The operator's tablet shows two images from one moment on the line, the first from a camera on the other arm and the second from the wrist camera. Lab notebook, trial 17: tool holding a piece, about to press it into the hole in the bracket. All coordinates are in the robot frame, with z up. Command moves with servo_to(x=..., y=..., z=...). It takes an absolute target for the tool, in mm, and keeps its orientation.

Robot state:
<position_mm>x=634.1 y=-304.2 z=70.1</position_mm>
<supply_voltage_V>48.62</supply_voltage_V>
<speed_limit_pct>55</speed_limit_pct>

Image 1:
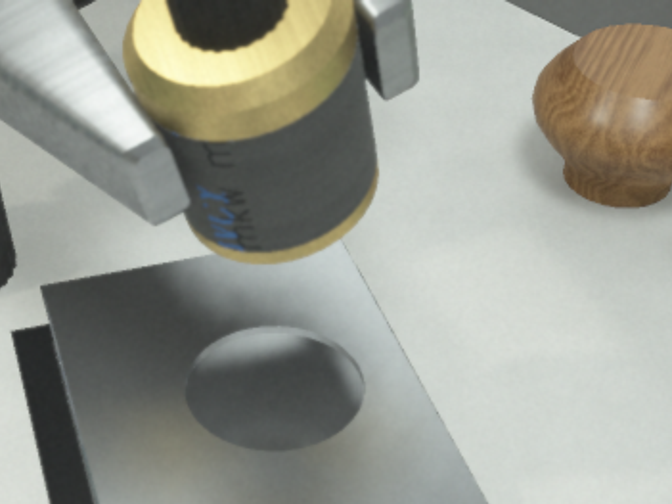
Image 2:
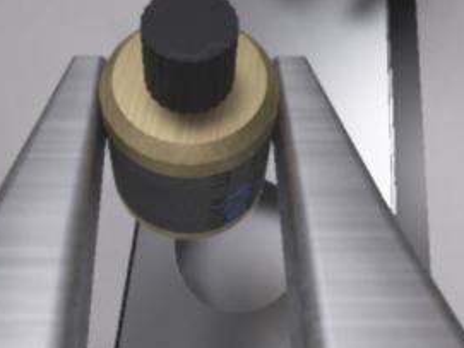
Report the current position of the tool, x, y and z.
x=634.1 y=-304.2 z=70.1
